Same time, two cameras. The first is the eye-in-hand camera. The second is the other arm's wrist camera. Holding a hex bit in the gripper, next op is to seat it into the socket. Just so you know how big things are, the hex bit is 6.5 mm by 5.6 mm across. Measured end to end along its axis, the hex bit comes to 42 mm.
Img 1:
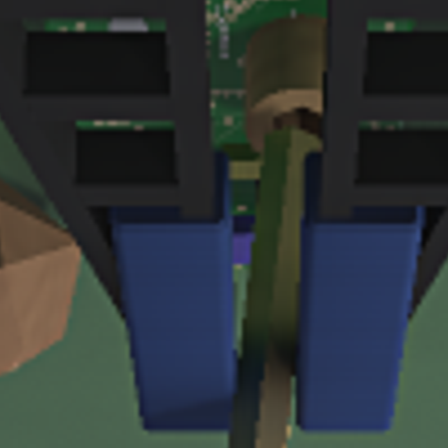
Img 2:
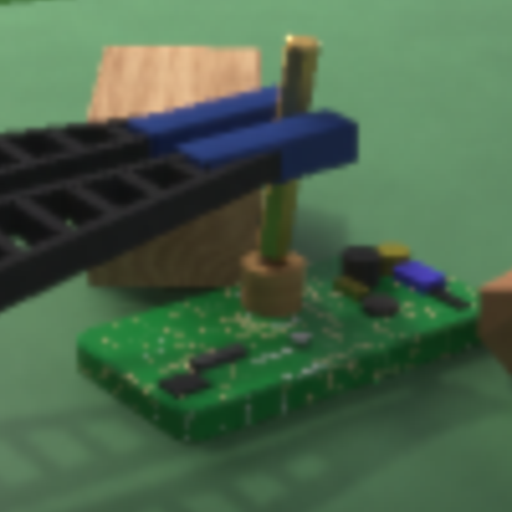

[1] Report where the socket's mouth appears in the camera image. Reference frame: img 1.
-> (301, 128)
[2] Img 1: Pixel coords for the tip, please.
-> (292, 142)
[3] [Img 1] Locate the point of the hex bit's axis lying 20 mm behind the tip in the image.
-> (272, 321)
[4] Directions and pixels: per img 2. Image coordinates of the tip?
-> (272, 253)
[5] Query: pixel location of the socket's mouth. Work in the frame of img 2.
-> (273, 262)
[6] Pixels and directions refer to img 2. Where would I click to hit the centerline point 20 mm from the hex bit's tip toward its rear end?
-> (286, 155)
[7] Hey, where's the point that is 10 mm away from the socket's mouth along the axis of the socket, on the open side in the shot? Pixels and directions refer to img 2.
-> (274, 212)
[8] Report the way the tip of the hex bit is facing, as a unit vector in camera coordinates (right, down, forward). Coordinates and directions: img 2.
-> [-0.16, 0.89, 0.43]
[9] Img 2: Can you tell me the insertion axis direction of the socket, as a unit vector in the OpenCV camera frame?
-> [-0.05, 0.92, 0.39]
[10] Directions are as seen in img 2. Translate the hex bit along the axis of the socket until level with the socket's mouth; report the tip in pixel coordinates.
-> (272, 264)
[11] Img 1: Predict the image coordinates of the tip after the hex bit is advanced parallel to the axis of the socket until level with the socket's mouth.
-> (292, 122)
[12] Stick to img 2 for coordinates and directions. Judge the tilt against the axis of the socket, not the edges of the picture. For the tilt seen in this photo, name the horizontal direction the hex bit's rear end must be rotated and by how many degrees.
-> Left, 6°
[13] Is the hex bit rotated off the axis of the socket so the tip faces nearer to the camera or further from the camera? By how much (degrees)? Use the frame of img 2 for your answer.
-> 3 deg further
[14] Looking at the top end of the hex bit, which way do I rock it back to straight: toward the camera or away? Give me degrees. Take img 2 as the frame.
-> Away from the camera, 3°
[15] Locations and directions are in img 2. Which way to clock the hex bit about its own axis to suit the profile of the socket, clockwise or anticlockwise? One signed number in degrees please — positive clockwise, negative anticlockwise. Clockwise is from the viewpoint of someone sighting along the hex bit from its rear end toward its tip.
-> -1
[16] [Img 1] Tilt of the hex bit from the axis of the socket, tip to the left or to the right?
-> right
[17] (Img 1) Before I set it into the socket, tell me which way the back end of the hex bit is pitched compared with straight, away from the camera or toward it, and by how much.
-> Away from the camera by 3°
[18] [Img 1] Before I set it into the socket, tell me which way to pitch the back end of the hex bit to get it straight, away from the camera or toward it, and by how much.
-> Toward the camera by 3°
